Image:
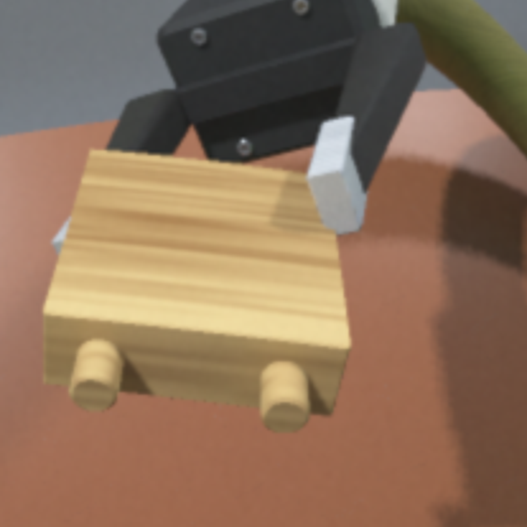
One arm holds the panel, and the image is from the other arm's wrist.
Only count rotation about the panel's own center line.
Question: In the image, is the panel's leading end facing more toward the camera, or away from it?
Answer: Toward

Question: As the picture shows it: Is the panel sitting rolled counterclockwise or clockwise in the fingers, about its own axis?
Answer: Clockwise
